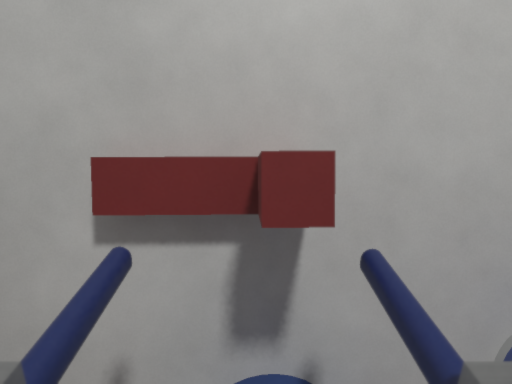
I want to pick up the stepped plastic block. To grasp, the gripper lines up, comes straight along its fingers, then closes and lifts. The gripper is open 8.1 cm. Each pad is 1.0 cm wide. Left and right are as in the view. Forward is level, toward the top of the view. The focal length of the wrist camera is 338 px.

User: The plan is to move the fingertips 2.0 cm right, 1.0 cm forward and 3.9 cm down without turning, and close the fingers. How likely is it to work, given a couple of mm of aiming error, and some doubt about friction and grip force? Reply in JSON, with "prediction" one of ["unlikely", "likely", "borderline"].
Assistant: {"prediction": "borderline"}

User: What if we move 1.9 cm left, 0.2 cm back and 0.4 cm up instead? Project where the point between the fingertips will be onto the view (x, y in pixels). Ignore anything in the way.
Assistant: (192, 265)

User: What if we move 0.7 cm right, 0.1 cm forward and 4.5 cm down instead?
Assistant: (261, 232)

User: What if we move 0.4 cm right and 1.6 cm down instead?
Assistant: (257, 247)

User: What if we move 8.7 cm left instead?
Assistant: (1, 259)

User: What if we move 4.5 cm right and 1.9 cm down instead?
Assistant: (353, 245)

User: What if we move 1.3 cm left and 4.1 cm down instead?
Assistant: (220, 236)
